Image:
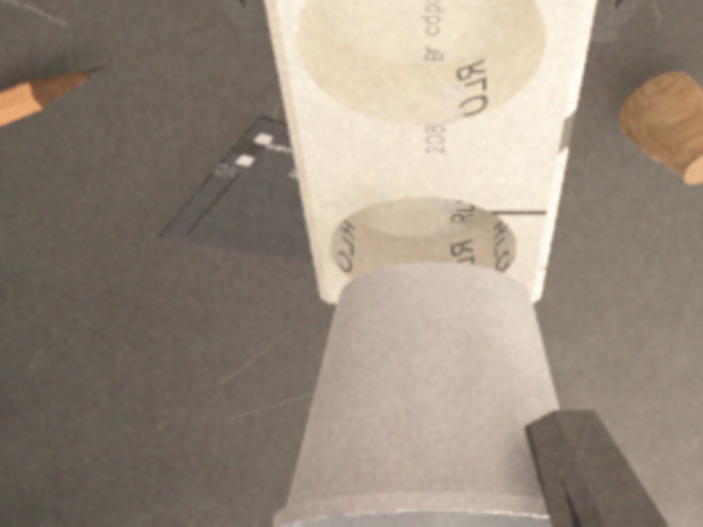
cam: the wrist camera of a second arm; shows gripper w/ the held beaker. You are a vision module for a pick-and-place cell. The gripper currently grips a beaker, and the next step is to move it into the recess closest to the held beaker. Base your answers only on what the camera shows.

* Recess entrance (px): (423, 251)
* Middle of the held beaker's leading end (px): (434, 300)
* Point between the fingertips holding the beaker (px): (438, 481)
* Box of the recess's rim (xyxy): [329, 197, 517, 297]
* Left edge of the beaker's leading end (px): (339, 300)
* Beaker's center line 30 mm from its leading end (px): (435, 491)
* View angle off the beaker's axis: 70 degrees
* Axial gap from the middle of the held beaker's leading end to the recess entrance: 12.3 mm
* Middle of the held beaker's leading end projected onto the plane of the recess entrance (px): (434, 240)
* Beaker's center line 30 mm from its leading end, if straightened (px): (435, 485)
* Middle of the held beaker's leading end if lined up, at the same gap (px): (423, 310)

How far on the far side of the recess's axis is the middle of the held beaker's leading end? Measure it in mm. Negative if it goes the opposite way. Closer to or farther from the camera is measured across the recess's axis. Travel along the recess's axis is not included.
-3.9

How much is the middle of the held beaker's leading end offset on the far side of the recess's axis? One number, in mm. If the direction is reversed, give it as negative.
-3.9

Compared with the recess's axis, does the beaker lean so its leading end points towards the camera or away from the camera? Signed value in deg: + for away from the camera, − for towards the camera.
-7
